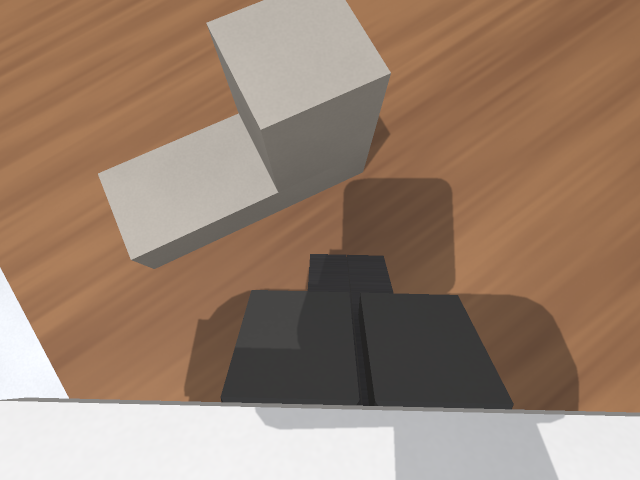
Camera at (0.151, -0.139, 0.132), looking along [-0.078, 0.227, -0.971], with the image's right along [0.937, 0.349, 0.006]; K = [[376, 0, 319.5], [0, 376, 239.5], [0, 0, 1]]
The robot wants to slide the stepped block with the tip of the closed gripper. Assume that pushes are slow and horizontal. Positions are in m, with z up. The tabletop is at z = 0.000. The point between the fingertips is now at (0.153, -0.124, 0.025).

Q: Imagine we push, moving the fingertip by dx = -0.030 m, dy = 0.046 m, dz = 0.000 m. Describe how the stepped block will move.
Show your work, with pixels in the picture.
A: The push goes from (344, 287) to (302, 116).
In the picture, it goes mostly up.
The center of mass is at (265, 140). Projected to the push's height, it's at (264, 135).
The push's line passes right of the center of mass.
Pushing up, right of the center of mass, turns it counterclockwise.
Answer: It slides, and turns counterclockwise by about 30° (seen from above).
